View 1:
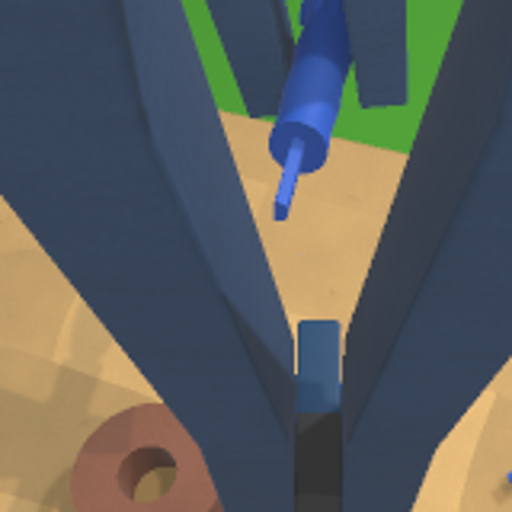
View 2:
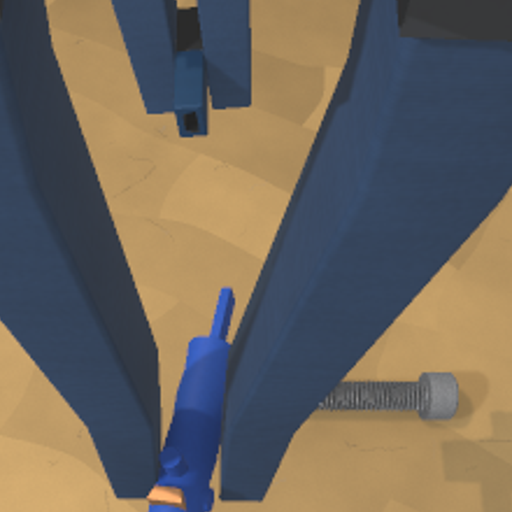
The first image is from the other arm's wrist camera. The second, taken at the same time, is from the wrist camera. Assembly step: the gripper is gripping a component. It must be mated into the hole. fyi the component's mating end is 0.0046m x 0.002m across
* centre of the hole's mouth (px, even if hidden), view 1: (319, 336)
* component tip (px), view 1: (280, 212)
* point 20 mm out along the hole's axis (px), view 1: (320, 208)
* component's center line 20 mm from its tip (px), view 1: (308, 109)
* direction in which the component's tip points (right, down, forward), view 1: [-0.19, 0.88, -0.44]
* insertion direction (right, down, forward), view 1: [0.01, 0.90, -0.44]
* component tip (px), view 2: (228, 293)
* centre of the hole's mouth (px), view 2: (191, 122)
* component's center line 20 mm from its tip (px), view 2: (204, 392)
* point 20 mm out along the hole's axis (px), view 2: (188, 213)
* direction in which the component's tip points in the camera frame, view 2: [0.21, -0.91, 0.35]
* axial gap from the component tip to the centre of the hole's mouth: 28.8 mm
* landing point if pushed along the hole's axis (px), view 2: (229, 165)
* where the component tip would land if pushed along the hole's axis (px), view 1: (275, 383)

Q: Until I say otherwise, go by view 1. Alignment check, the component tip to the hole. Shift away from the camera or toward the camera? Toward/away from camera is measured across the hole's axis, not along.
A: toward

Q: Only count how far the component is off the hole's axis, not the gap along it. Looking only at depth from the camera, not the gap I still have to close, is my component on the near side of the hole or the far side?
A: It's on the far side.

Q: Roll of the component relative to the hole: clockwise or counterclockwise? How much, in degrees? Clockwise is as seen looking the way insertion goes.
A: Can't tell exactly from this view: probably between 10.0° clockwise and 19.0° counterclockwise. A closer look or another angle would help.

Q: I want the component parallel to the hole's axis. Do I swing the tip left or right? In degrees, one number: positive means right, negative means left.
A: 11.3

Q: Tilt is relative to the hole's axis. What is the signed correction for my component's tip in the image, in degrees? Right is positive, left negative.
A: 11.3°

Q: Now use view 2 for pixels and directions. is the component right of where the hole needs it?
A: yes
